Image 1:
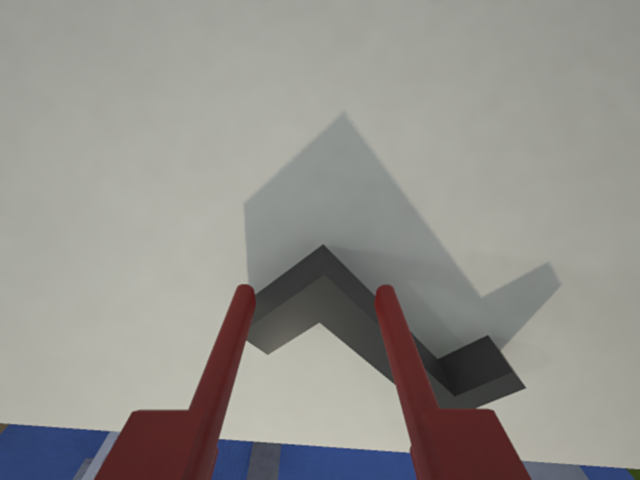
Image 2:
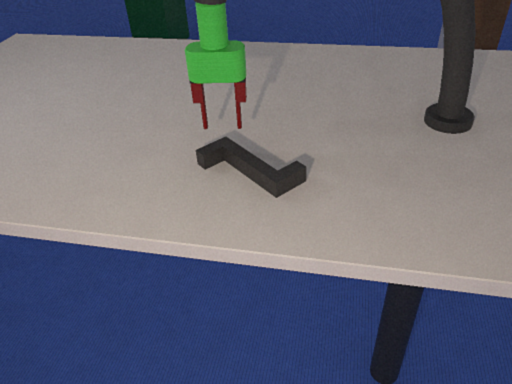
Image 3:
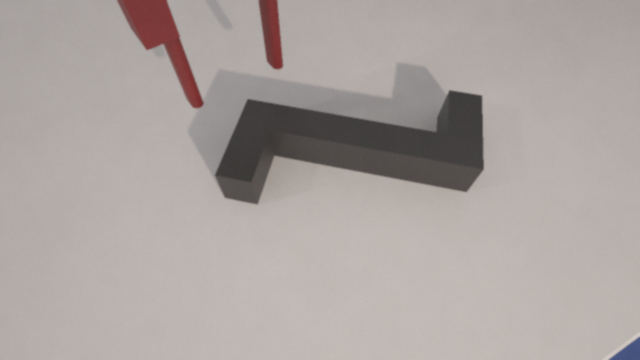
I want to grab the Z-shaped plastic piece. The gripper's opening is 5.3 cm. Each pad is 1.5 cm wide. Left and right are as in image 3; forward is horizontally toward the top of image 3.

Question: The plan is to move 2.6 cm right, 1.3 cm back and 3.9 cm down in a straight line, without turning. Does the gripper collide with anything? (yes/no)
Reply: yes
